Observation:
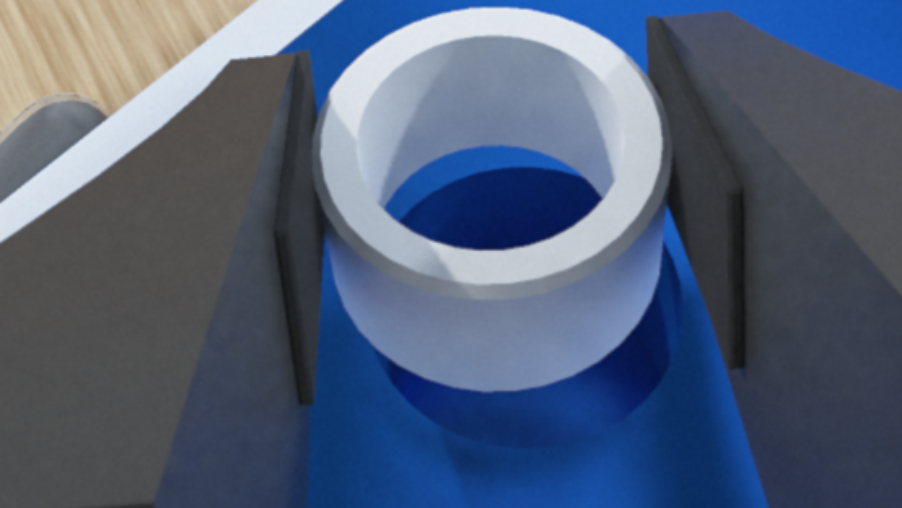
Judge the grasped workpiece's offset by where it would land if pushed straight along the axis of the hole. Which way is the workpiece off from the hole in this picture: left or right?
left
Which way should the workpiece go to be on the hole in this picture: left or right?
right
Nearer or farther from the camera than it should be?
farther
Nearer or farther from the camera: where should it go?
nearer
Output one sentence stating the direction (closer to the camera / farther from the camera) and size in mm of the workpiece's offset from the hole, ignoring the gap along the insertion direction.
The workpiece is 0.7 mm farther from the camera.
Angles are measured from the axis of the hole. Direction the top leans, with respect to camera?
Away from the camera.
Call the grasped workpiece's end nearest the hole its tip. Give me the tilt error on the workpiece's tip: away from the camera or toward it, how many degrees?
Toward the camera, 3°
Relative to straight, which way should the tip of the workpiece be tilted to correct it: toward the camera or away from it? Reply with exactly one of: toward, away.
away
